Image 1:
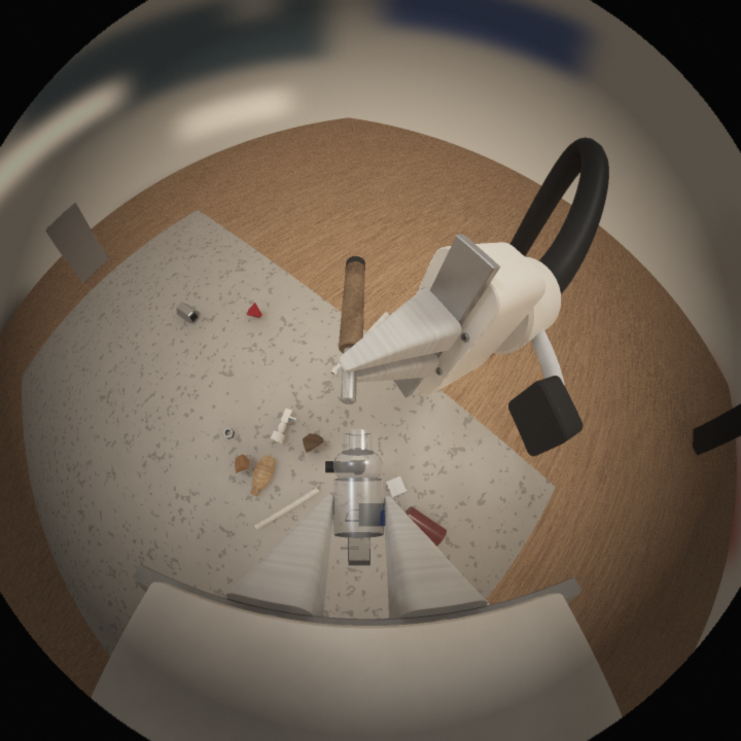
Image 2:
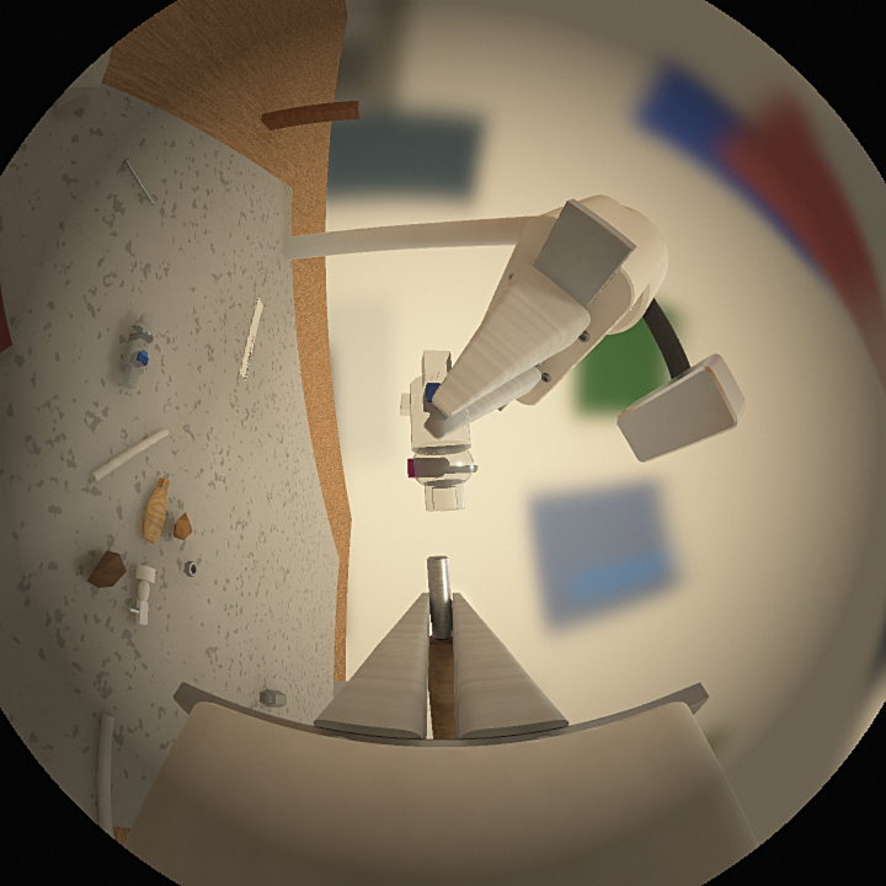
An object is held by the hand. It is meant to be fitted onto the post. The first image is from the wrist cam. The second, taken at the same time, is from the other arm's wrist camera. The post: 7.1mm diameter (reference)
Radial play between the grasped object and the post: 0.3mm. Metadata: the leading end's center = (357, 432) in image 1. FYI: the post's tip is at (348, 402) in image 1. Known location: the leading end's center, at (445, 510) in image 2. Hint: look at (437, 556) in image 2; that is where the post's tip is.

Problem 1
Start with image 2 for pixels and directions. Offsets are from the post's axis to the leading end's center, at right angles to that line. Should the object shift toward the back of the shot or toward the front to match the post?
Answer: Toward the back
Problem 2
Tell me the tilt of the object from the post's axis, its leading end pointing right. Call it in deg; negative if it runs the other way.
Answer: 0
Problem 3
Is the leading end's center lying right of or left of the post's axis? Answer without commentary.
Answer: right
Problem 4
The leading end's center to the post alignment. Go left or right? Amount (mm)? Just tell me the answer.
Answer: left, 4 mm
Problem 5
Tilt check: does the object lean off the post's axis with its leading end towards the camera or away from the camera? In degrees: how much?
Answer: away, 1 deg
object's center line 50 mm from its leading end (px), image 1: (359, 552)
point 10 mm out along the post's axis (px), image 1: (347, 423)
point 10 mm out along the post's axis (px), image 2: (435, 525)
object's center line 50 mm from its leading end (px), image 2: (436, 367)
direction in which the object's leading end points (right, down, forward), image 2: [0.06, 0.96, -0.26]
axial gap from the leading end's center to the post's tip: 15 mm
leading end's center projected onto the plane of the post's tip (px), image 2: (448, 556)
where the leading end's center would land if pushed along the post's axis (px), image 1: (358, 400)
